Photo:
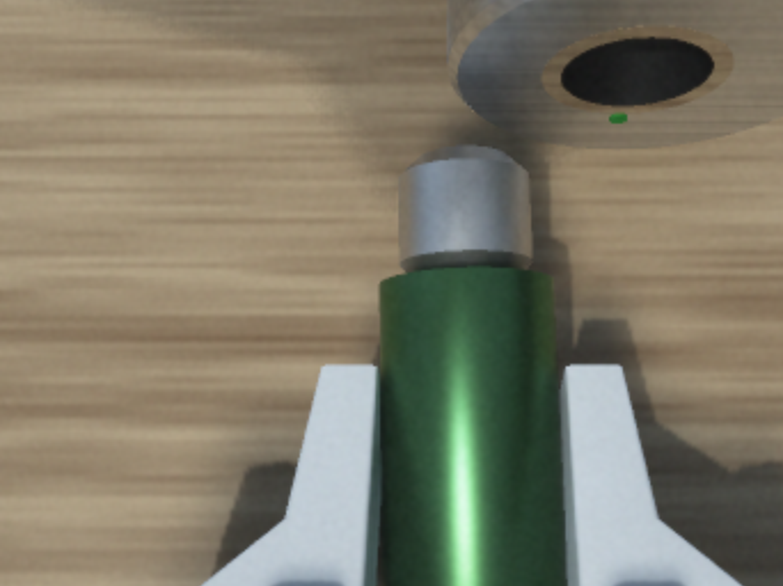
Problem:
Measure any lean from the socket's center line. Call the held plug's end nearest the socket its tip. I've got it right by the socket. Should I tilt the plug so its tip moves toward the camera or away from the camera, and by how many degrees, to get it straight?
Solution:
Tip away from the camera, 3°
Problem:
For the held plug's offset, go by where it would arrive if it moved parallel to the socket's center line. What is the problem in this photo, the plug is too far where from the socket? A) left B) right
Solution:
A
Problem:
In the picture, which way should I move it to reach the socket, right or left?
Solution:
right
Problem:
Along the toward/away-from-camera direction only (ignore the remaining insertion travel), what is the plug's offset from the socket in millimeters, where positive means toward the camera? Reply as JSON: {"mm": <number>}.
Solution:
{"mm": -10.6}
